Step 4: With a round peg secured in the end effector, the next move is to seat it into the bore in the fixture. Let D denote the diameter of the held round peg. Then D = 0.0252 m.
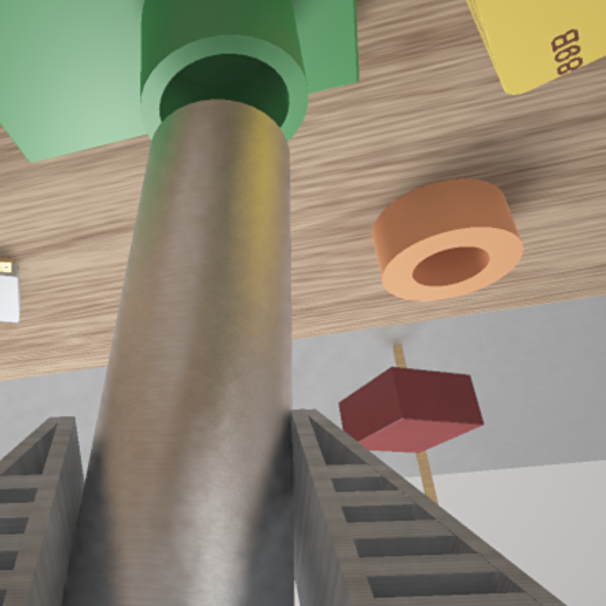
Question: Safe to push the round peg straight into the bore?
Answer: Not yet. Tilt the round peg's rear end 6° right and 6° away from the camera, pivoting on its tip. Shift the round peg 1.5 mm right and 2.3 mm away from the camera. Then guide it straight in.
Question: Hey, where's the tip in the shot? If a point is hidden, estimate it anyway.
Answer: [219, 154]
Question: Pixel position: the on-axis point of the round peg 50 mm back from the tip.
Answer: [196, 405]
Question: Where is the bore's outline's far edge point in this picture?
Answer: [227, 156]
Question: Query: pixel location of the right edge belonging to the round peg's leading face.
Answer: [281, 152]
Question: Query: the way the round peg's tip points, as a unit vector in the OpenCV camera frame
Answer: [0.09, -0.82, 0.56]
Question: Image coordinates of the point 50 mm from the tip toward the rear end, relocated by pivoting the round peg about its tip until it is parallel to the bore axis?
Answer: [240, 420]
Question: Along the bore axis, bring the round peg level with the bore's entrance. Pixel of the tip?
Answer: [215, 101]
